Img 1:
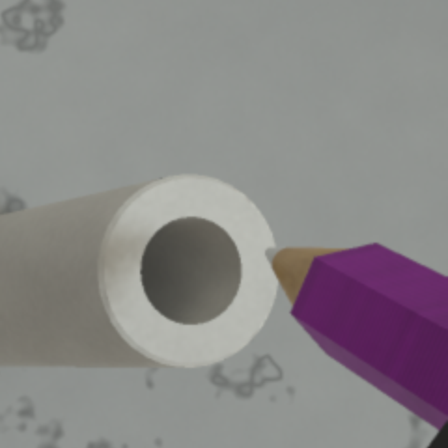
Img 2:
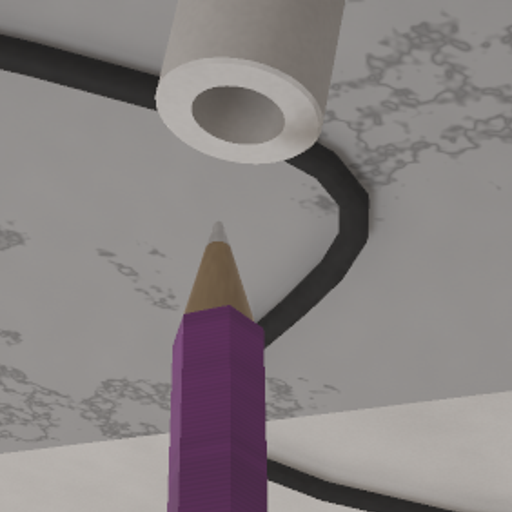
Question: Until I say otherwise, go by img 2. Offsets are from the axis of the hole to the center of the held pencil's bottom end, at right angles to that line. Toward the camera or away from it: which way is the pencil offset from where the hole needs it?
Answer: Away
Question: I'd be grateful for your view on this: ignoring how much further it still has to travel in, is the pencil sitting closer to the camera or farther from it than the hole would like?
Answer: farther
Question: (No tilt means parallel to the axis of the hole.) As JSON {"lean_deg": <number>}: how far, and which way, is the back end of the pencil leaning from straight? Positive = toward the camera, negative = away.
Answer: {"lean_deg": 18}
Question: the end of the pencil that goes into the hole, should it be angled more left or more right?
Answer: right
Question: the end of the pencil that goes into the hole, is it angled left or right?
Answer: left
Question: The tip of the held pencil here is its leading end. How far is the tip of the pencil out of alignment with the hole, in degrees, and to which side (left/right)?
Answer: 8 degrees, left
